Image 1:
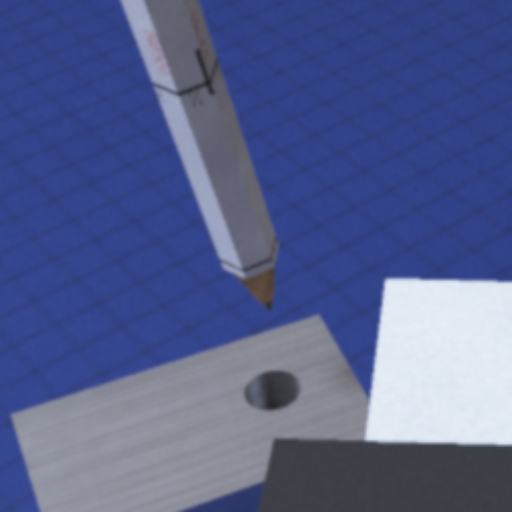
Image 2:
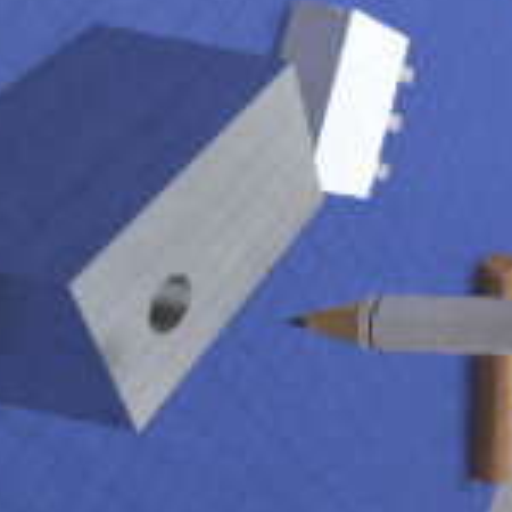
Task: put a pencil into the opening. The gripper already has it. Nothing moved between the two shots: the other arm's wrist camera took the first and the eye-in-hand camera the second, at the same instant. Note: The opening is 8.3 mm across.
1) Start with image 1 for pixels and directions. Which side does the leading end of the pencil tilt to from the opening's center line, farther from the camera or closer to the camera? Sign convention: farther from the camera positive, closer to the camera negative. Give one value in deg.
7.6

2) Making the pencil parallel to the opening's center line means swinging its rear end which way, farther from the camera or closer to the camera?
Farther

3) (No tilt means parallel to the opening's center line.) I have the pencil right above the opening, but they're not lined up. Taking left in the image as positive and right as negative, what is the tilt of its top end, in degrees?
6.1°

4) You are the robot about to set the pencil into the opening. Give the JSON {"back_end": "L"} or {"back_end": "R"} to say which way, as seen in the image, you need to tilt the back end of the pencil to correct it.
{"back_end": "R"}

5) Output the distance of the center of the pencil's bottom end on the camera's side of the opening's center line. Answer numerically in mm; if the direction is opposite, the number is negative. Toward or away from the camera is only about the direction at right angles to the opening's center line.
2.9

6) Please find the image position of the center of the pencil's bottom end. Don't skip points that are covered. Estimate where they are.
[269, 308]

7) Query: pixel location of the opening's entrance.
[272, 390]

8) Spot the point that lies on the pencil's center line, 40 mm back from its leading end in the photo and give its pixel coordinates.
[188, 80]

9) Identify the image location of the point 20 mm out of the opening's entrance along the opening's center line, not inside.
[252, 284]

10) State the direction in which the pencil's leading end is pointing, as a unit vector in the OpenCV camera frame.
[0.11, 0.61, 0.79]

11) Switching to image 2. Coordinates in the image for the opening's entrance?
[170, 304]

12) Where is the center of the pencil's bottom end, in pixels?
[288, 320]

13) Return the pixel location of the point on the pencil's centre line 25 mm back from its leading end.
[479, 325]

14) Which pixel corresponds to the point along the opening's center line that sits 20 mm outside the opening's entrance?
[314, 333]

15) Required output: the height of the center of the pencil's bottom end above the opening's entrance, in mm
17.7 mm

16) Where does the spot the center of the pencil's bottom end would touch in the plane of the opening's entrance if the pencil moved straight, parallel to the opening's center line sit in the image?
[159, 294]

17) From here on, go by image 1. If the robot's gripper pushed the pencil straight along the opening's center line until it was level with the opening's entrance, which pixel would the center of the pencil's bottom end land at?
[286, 401]
